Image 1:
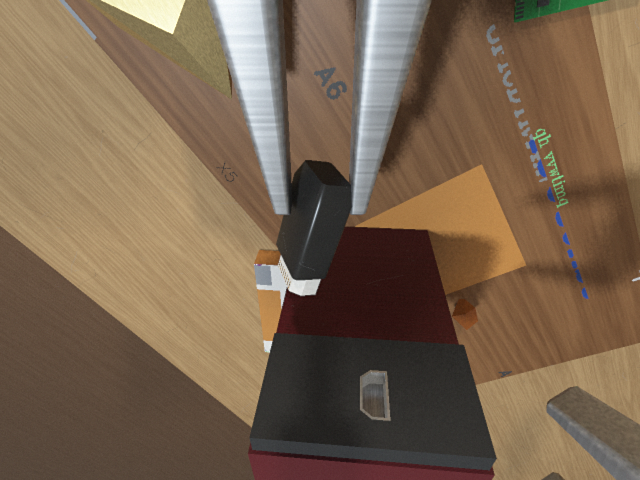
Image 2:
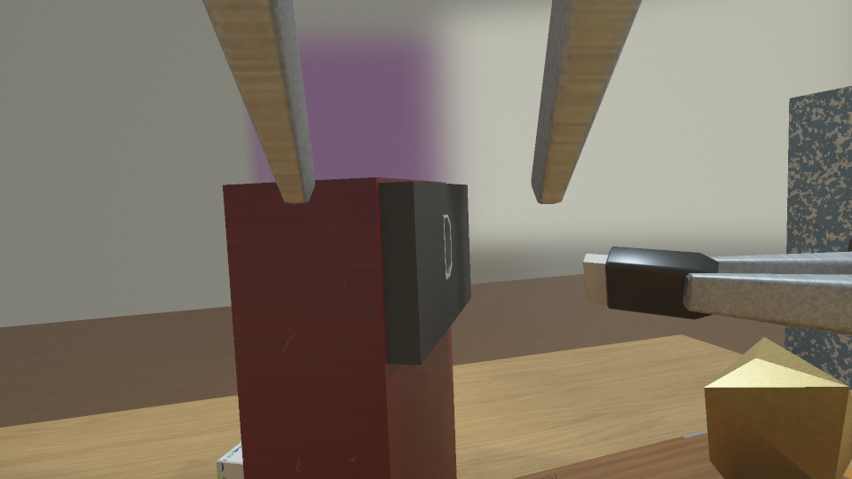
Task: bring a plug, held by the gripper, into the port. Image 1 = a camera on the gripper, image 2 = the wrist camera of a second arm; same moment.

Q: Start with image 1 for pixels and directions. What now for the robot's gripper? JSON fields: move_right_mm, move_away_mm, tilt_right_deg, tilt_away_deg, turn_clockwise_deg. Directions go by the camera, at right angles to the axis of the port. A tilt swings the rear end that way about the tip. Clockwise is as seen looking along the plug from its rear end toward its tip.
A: {"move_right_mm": 33.2, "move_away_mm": -16.9, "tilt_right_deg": -16, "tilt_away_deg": -3, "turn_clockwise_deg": 28}
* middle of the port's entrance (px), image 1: (374, 393)
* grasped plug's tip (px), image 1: (294, 277)
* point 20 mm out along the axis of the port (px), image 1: (378, 364)
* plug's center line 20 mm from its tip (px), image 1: (307, 235)
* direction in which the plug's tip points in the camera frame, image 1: [-0.27, 0.80, 0.53]
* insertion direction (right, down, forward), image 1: [0.00, 0.81, 0.59]
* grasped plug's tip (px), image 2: (586, 275)
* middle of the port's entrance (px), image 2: (447, 246)
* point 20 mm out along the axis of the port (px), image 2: (505, 245)
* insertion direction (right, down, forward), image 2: [-0.97, 0.02, 0.24]
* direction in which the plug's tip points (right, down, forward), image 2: [-0.87, -0.07, 0.49]
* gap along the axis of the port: 48.6 mm
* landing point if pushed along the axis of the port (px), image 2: (465, 275)
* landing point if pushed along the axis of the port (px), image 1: (299, 356)

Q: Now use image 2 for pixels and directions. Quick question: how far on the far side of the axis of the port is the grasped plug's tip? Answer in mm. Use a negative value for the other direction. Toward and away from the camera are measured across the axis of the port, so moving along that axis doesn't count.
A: 35.5

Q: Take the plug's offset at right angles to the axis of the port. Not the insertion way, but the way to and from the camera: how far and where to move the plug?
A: 35.5 mm closer to the camera
